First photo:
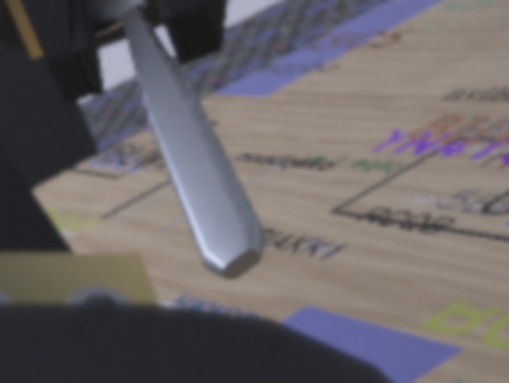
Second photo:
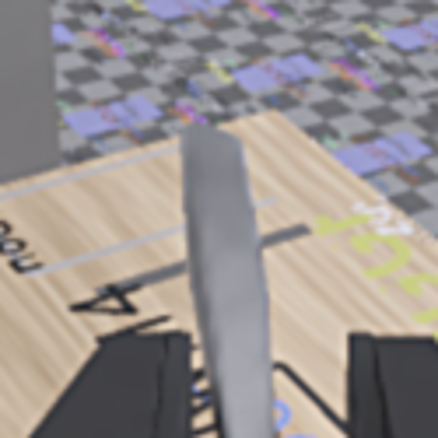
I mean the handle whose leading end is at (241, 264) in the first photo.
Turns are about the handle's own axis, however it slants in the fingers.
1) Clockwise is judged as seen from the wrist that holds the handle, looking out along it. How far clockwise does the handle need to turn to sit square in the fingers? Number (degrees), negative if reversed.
-19.5

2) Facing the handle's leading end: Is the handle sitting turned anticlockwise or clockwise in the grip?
anticlockwise

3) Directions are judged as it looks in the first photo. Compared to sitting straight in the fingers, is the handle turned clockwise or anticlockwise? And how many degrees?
anticlockwise, 19.5°
